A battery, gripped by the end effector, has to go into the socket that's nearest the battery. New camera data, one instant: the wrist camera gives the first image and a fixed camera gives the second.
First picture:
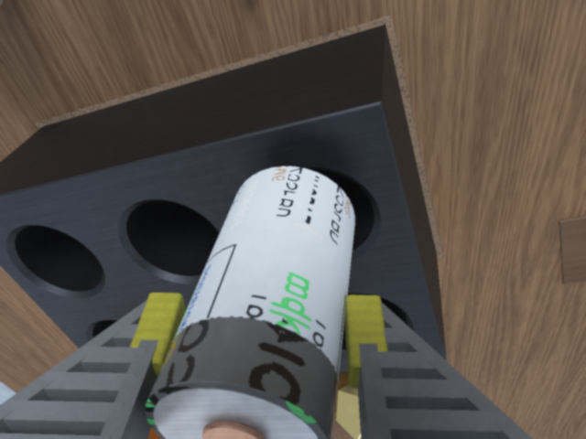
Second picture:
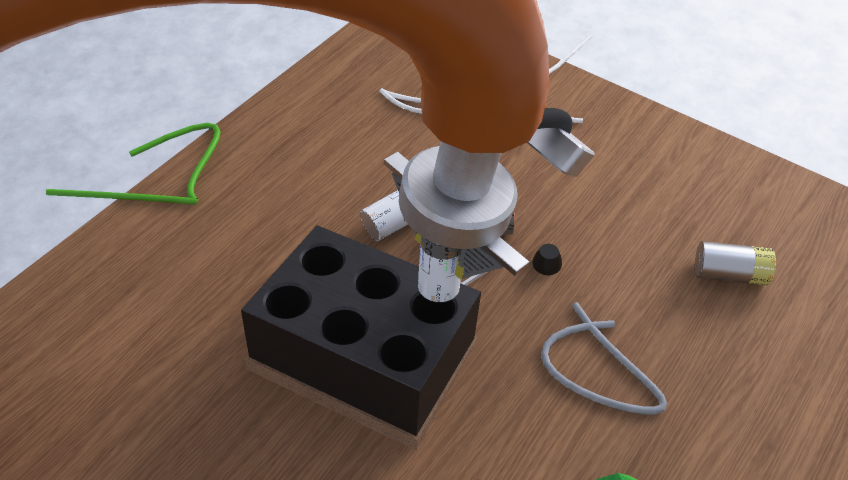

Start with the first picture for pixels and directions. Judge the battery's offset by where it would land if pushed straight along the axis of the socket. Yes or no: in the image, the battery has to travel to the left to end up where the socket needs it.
No
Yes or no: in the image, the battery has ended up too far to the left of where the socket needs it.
Yes
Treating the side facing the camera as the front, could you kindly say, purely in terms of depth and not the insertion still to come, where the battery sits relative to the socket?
In front of it
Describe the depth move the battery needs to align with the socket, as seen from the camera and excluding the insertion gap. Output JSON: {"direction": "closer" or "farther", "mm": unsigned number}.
{"direction": "farther", "mm": 8.6}
